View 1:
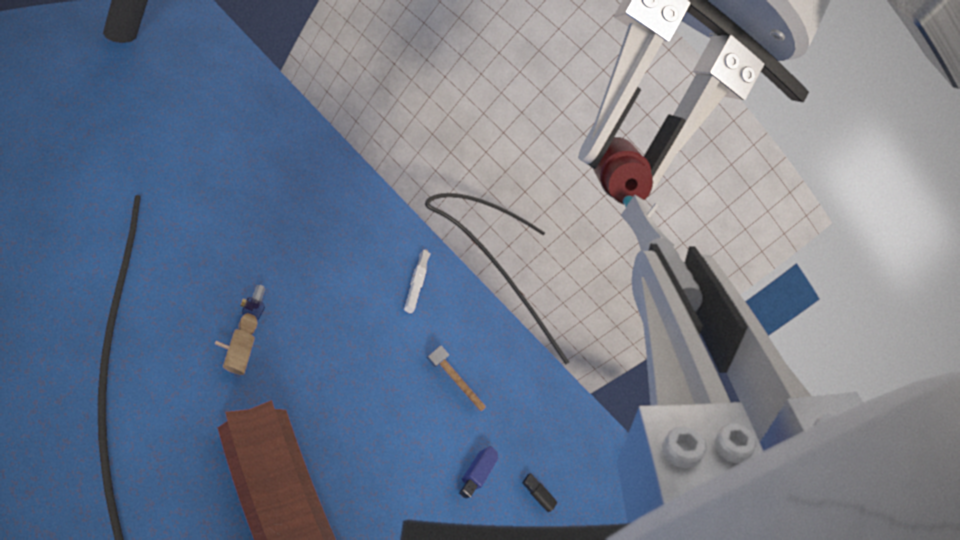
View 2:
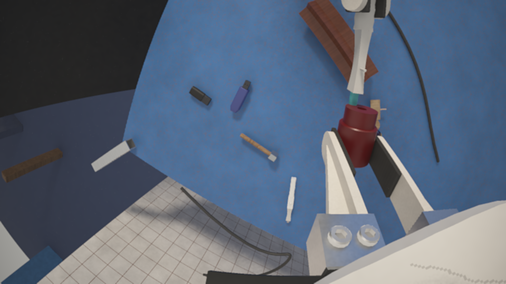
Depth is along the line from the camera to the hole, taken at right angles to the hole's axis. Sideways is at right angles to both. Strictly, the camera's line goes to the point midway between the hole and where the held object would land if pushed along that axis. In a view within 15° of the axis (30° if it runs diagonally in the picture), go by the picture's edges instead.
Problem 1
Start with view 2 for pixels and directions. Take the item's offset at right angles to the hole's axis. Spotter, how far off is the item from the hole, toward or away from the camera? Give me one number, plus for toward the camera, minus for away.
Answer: -4 mm

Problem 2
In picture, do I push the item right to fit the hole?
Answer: Yes

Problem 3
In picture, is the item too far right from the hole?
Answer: No

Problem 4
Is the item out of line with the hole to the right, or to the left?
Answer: left
